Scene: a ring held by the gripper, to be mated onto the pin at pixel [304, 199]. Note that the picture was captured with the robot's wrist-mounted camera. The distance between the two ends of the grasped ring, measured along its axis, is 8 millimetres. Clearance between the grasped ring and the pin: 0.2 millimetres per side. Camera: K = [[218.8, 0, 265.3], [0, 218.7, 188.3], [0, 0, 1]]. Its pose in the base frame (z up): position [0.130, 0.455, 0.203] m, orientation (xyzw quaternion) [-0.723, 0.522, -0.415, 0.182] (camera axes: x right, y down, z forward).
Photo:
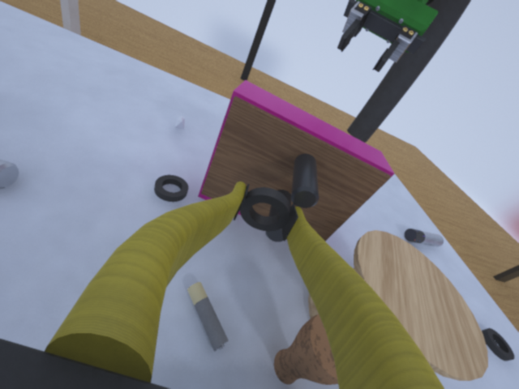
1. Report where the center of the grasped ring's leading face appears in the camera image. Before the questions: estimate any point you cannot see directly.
(266,206)

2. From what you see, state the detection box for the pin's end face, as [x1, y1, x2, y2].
[293, 190, 315, 207]

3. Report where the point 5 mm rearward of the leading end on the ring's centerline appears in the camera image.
(265,211)

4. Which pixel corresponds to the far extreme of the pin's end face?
(303,207)

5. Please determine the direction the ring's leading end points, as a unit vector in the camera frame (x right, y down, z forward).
[0.17, -0.61, 0.77]

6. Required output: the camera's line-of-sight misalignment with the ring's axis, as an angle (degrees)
44

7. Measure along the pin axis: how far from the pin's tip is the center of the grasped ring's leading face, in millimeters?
9 mm

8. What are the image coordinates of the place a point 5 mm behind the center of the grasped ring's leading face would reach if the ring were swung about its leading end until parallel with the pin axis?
(265,211)

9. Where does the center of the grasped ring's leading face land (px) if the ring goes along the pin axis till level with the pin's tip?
(268,197)

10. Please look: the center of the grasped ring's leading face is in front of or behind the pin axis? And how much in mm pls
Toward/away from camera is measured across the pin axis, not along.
2 mm behind

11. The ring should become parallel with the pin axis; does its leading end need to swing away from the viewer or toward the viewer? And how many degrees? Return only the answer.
2° away

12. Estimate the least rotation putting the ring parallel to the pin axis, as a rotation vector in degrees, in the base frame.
[0, 3, 1]

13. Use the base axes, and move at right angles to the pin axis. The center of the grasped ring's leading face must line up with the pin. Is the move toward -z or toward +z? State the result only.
+z

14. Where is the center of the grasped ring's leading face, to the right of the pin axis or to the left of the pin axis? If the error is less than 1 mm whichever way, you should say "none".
Left

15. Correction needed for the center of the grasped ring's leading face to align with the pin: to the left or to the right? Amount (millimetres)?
24 mm right

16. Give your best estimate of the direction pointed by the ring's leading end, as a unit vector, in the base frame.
[1.00, -0.05, 0.04]

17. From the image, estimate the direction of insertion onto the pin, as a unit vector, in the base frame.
[1.00, -0.04, 0.00]
